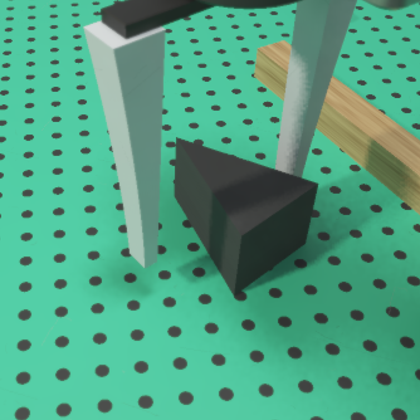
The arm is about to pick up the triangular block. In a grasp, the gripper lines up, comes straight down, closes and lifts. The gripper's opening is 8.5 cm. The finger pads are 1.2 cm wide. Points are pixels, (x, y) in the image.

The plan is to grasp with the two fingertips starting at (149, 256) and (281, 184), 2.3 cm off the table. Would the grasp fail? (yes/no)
no
